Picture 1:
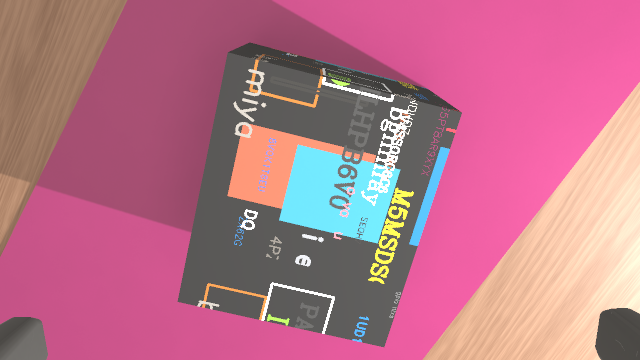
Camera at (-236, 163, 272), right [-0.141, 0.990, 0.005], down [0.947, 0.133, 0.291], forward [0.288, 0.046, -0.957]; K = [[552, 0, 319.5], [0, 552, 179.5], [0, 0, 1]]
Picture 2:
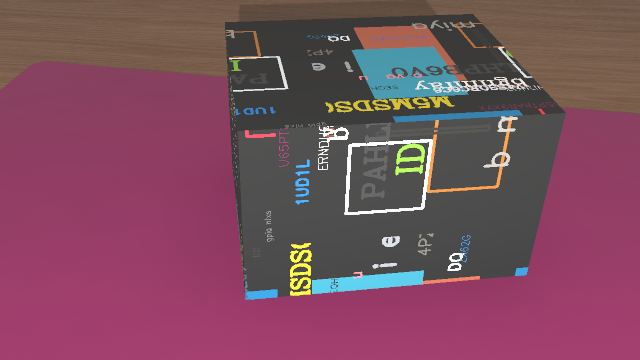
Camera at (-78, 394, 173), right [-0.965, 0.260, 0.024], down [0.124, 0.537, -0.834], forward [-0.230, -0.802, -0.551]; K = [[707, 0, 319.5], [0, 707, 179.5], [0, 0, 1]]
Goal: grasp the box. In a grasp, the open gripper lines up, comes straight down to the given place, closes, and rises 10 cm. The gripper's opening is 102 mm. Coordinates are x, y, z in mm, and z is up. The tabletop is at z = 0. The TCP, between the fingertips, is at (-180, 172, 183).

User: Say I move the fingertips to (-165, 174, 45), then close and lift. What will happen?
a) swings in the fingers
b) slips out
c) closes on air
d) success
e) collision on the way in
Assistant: d
